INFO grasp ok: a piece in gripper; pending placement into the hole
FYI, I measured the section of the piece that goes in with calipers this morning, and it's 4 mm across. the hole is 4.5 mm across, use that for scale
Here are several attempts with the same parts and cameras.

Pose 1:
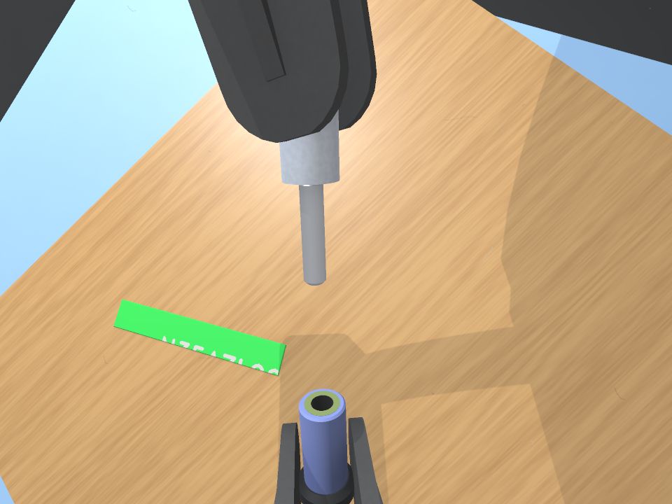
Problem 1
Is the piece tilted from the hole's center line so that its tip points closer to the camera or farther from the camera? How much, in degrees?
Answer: closer, 1°
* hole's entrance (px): (322, 403)
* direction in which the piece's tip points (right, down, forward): [0.02, 0.95, 0.32]

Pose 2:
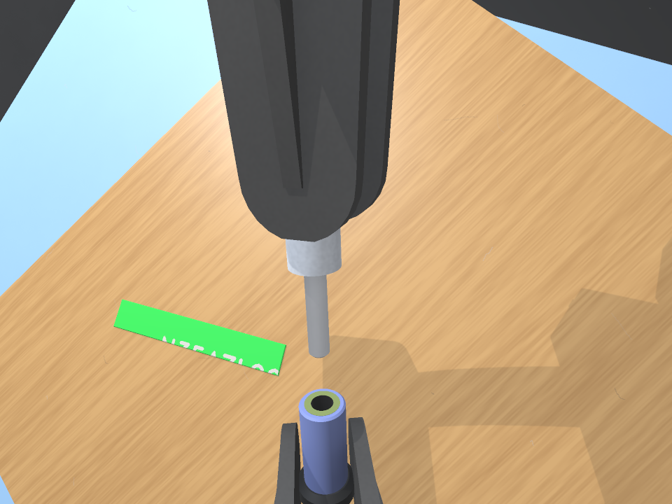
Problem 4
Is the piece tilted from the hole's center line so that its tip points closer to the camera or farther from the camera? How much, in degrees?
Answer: 0°
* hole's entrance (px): (322, 403)
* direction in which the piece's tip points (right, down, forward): [0.03, 0.94, 0.34]

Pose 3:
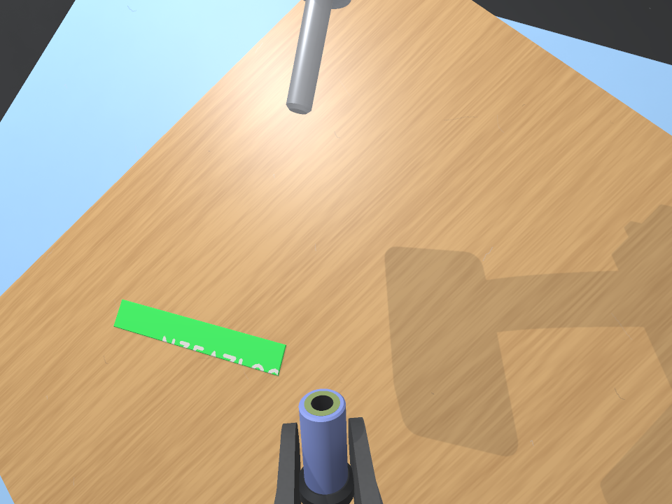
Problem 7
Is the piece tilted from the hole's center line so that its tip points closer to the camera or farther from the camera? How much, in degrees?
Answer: closer, 14°
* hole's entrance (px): (322, 403)
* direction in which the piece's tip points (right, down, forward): [-0.20, 0.98, 0.08]

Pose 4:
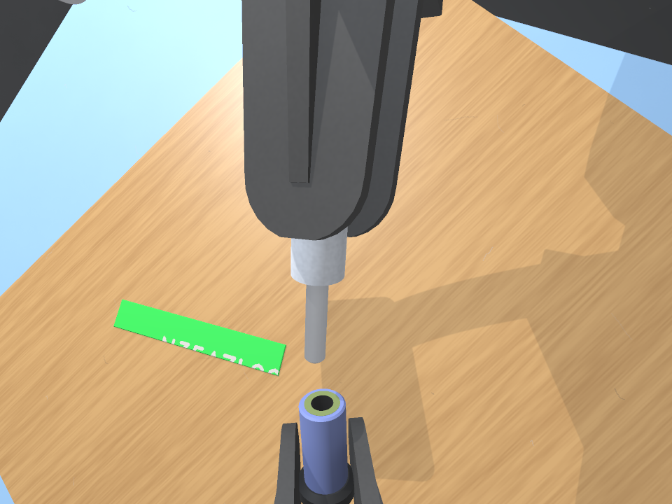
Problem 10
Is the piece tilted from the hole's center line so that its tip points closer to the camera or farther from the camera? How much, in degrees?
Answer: farther, 2°
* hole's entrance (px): (322, 403)
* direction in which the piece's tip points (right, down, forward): [-0.05, 0.93, 0.37]

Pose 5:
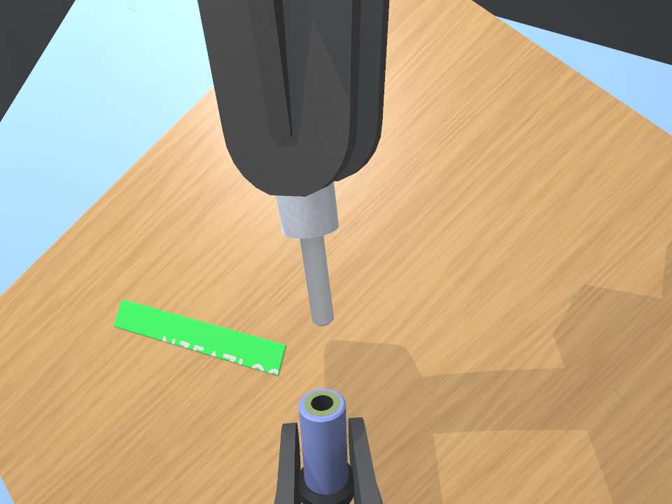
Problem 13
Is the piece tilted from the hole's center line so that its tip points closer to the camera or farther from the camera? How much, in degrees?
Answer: farther, 2°
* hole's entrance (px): (322, 403)
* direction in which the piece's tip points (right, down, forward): [0.11, 0.92, 0.37]

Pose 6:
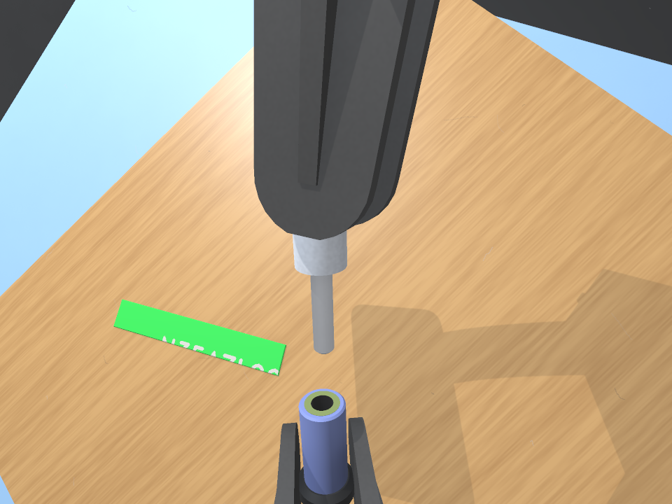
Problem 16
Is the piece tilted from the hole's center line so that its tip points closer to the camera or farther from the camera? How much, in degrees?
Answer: farther, 1°
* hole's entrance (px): (322, 403)
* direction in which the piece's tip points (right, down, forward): [0.02, 0.94, 0.35]

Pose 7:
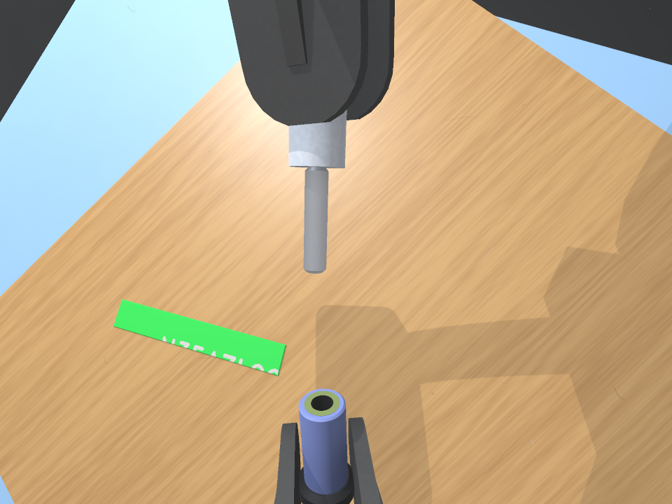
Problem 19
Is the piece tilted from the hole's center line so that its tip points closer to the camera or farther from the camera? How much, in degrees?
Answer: closer, 9°
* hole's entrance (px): (322, 403)
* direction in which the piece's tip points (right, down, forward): [-0.03, 0.98, 0.18]

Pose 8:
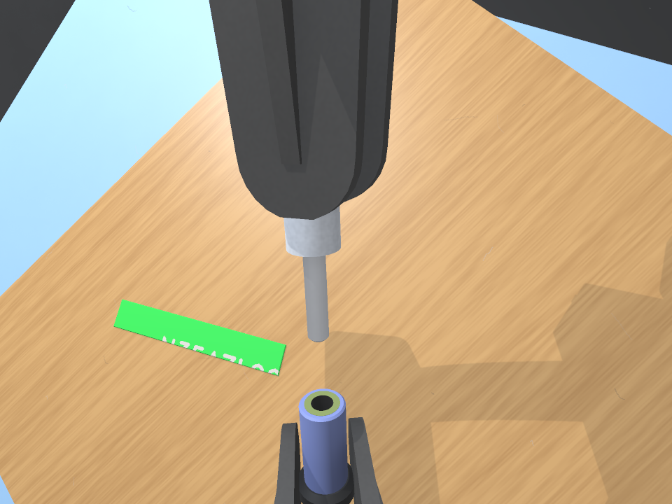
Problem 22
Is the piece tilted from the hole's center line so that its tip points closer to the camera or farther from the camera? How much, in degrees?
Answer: 0°
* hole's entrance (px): (322, 403)
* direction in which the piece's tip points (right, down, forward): [0.03, 0.94, 0.34]
